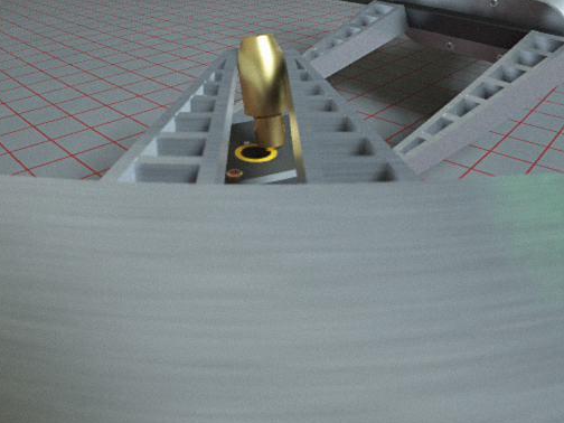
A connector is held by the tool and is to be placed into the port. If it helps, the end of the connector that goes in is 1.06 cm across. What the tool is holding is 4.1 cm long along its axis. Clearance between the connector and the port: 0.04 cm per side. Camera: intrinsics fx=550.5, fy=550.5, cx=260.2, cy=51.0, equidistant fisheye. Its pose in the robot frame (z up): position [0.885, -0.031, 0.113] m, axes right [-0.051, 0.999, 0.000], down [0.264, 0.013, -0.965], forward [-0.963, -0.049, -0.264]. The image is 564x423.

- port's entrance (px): [255, 152]
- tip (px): [272, 147]
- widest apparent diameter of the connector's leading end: 20 px
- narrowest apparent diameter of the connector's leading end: 6 px
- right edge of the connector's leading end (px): [282, 146]
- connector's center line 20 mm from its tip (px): [264, 94]
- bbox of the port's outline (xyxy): [240, 145, 271, 159]
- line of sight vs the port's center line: 64°
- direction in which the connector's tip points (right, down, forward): [0.13, 0.98, 0.11]
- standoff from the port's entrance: 2.1 mm
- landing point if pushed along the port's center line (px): [272, 152]
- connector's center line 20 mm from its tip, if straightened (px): [272, 96]

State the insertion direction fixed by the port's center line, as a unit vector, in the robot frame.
[0.00, 0.00, -1.00]

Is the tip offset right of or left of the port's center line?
right

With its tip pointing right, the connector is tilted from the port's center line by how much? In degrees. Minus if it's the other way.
8

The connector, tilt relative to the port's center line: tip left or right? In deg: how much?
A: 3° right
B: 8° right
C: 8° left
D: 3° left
B

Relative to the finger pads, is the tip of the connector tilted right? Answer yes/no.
yes

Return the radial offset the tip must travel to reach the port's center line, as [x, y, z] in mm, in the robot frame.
[0.0, -6.0, 0.0]

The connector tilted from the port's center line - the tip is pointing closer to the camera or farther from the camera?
closer

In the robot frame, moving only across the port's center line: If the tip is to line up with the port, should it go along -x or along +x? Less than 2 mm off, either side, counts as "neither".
neither
